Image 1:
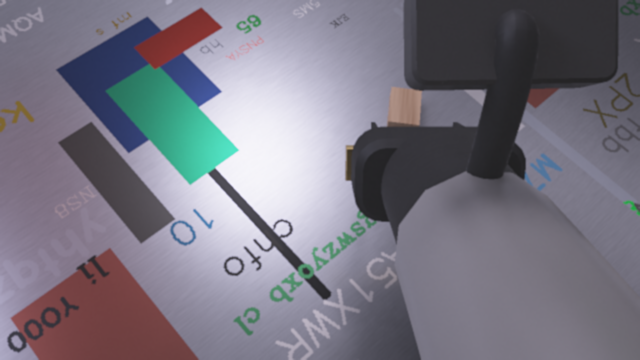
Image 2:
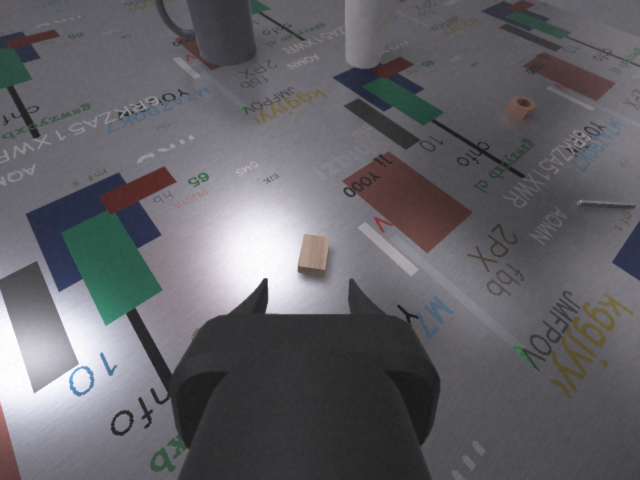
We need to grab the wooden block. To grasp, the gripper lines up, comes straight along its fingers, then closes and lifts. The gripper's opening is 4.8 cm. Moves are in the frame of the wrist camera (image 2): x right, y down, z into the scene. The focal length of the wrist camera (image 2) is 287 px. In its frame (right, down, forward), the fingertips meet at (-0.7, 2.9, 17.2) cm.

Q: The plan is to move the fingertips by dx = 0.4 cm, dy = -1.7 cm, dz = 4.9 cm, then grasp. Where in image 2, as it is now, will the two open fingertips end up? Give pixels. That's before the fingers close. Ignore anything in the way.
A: (285, 255) and (347, 256)

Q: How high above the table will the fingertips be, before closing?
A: 1.6 cm

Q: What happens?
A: It's held firmly, and lifts cleanly.

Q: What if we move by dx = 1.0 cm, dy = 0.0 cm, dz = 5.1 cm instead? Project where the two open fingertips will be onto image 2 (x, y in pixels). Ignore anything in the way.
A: (292, 277) and (354, 278)

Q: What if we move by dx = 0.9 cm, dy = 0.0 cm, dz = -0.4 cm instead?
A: (283, 290) and (365, 290)

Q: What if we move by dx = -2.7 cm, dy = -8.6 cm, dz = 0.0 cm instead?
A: (222, 143) and (303, 145)

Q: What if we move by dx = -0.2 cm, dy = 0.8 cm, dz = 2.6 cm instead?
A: (272, 294) and (341, 295)

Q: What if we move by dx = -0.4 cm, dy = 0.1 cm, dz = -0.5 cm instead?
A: (260, 291) and (343, 291)

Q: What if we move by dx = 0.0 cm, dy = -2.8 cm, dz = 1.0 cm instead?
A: (271, 241) and (346, 242)
